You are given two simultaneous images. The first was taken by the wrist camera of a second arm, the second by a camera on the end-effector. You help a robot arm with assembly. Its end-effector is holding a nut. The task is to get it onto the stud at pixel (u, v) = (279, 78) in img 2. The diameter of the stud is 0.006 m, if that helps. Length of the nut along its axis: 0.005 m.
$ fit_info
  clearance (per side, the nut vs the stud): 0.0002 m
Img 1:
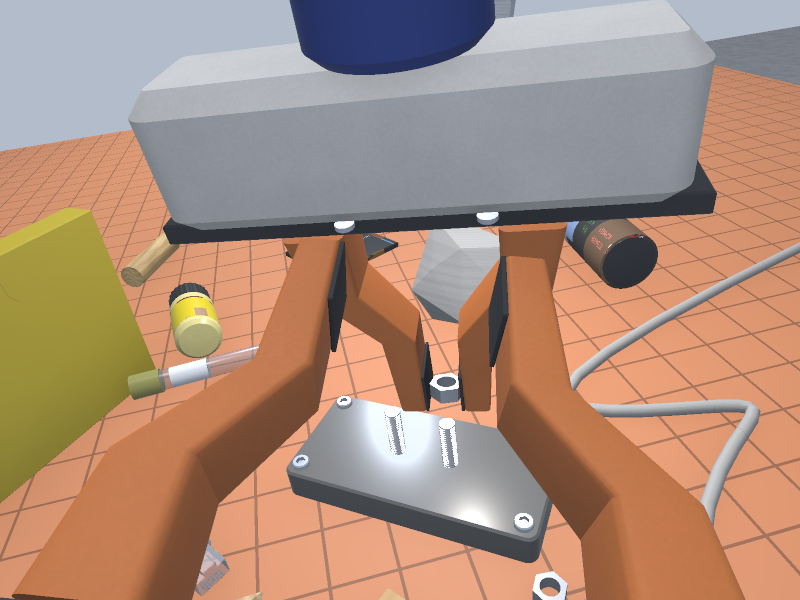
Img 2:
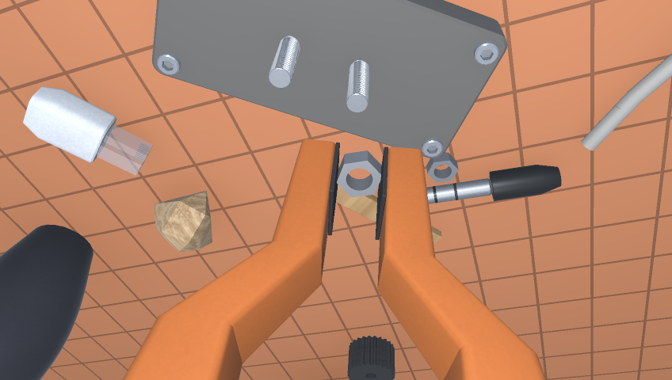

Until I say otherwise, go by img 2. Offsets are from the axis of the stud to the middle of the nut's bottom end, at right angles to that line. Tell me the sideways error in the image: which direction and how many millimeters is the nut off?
Right, 24 mm
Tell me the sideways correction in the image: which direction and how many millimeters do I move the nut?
Left, 24 mm
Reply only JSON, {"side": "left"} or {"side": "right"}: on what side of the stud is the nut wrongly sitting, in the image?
{"side": "right"}
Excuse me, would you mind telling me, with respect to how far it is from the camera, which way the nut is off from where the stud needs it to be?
Too far from the camera
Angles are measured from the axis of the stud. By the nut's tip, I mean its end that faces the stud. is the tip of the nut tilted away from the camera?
yes
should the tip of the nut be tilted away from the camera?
no
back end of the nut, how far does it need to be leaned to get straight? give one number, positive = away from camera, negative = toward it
+7°
